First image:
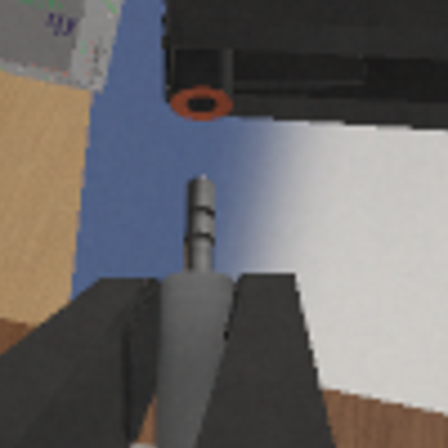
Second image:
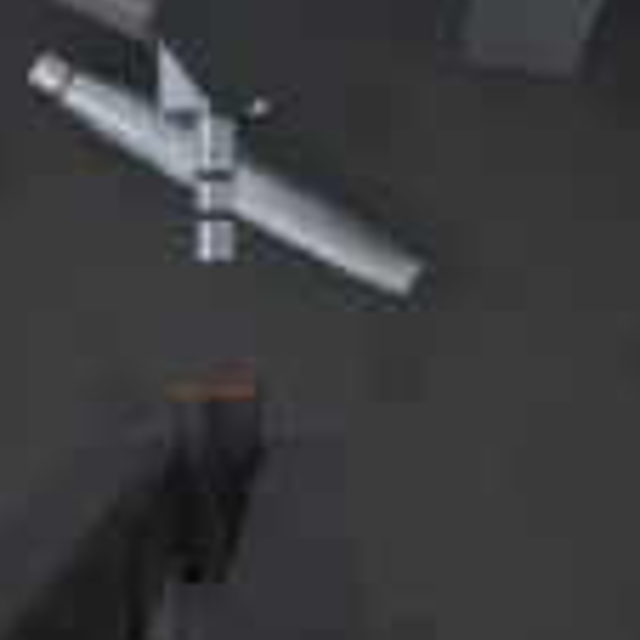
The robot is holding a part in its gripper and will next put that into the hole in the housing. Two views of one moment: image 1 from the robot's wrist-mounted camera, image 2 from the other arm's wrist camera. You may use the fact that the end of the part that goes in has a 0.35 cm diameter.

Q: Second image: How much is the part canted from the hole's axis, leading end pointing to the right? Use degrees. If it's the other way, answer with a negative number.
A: 0
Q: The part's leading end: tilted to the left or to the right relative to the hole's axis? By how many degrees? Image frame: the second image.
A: 0°
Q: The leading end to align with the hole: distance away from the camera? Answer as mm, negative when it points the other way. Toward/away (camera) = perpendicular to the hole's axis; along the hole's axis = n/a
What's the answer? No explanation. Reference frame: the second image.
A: 0
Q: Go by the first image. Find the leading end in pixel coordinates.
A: (200,181)
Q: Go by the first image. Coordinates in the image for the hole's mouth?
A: (201,104)
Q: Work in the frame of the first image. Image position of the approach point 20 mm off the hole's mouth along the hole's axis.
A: (199,247)
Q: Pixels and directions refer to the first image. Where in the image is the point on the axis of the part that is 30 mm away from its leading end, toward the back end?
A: (196,418)
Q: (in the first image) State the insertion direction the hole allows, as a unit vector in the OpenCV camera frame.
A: [-0.02, -0.86, 0.51]
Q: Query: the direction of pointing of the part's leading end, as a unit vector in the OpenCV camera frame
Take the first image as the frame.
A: [-0.02, -0.86, 0.51]
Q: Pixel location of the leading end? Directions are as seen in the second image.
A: (215,266)
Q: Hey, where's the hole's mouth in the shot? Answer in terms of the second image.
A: (216,389)
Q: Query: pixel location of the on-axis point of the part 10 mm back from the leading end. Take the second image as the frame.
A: (215,154)
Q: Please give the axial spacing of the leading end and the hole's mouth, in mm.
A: 11 mm
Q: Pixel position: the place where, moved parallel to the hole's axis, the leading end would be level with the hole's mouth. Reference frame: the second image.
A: (216,389)
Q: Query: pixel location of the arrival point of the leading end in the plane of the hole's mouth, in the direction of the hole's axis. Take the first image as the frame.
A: (201,104)
